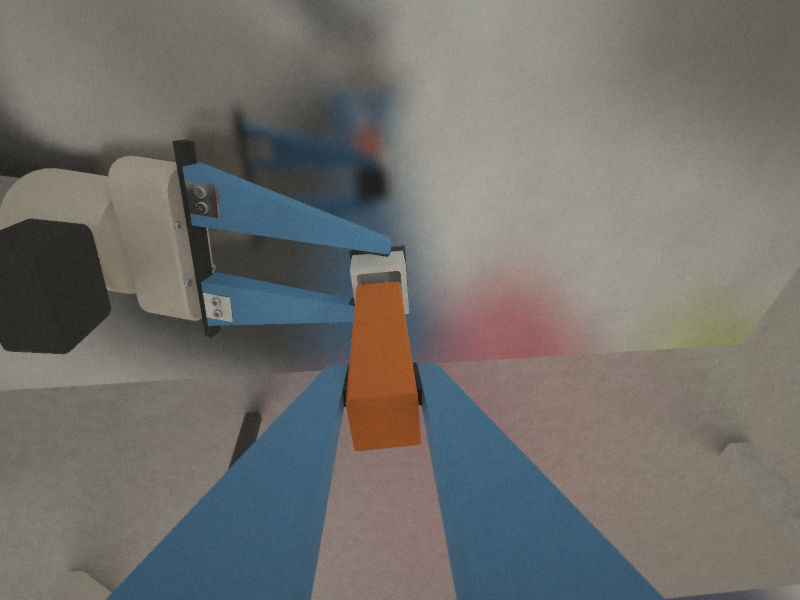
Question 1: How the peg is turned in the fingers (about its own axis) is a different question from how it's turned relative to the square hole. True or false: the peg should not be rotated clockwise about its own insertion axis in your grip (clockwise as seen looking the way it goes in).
False

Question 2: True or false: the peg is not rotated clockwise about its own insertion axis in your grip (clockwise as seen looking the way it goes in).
True

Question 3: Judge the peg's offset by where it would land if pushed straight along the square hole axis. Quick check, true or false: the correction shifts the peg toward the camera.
True

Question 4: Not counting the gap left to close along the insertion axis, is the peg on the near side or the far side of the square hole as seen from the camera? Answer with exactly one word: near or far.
far

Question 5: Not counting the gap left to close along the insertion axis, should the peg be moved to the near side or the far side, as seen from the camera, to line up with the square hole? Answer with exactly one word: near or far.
near
